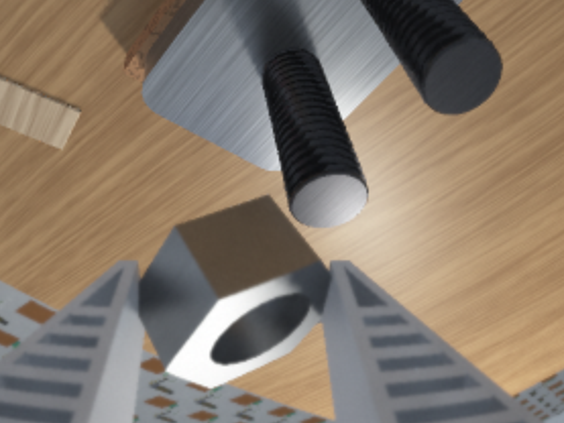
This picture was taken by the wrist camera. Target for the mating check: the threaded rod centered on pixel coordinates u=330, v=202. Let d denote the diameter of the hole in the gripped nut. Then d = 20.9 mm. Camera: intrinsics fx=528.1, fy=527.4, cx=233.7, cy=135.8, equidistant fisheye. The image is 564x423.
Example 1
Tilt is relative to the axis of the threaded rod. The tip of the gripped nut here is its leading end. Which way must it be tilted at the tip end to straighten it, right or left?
right
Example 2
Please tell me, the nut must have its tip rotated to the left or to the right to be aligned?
To the right.
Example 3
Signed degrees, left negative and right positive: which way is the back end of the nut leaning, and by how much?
+23°
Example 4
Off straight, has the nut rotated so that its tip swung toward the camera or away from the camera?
Toward the camera
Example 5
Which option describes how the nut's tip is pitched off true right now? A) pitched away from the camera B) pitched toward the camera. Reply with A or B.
B
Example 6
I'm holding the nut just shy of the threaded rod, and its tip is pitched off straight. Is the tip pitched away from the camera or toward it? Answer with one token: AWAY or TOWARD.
TOWARD
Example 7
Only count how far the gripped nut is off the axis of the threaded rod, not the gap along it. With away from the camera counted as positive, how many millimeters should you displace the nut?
11 mm
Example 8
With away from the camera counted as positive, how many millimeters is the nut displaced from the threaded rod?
-11 mm
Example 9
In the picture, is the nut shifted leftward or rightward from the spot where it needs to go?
It's shifted leftward.
